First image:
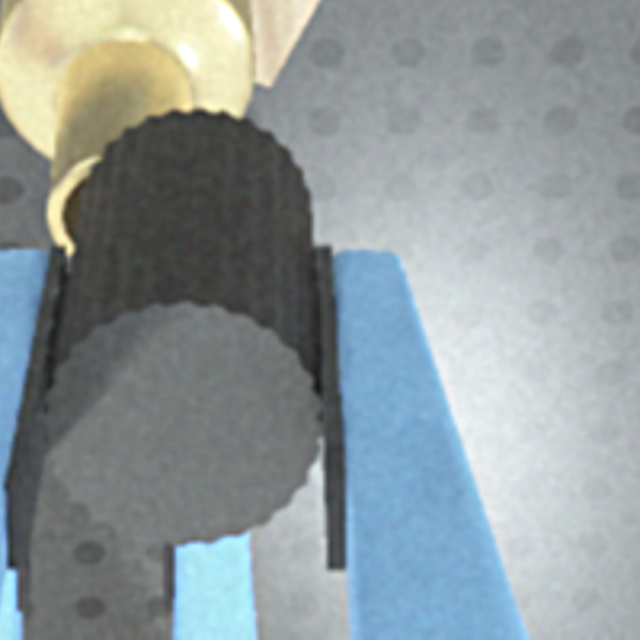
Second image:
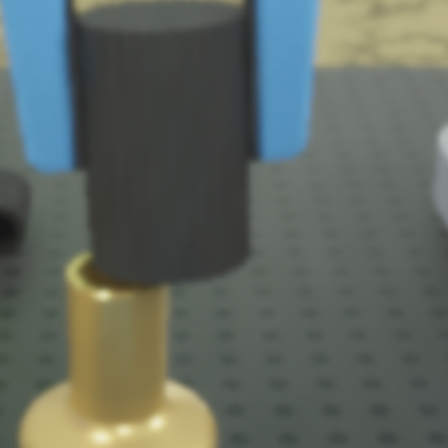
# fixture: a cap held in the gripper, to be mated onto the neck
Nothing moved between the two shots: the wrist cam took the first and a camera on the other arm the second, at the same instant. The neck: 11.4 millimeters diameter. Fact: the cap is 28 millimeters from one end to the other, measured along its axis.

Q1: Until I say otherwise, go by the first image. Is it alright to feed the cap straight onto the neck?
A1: Not yet. Tilt the cap's rear end 2.8 degrees right and 7.0 degrees to the far side, pivoting on its leading end. Move the cap 6.0 mm left and 1.2 mm to the far side. Then slide it straight on.
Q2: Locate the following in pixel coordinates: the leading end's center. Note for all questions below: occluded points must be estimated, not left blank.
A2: (196, 212)
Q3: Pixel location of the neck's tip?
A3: (120, 216)
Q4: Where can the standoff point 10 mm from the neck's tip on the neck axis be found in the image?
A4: (117, 298)
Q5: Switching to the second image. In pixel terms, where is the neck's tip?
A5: (117, 270)
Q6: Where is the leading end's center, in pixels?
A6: (170, 255)
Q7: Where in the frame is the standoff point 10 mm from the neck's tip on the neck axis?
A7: (117, 190)
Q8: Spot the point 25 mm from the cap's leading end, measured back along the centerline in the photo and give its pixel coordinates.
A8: (161, 37)
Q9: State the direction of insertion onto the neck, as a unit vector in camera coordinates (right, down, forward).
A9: [0.00, 0.90, 0.44]
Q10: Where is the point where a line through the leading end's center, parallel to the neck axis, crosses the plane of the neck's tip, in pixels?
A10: (170, 265)
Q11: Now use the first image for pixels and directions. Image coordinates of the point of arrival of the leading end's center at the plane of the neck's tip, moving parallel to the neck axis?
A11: (196, 202)
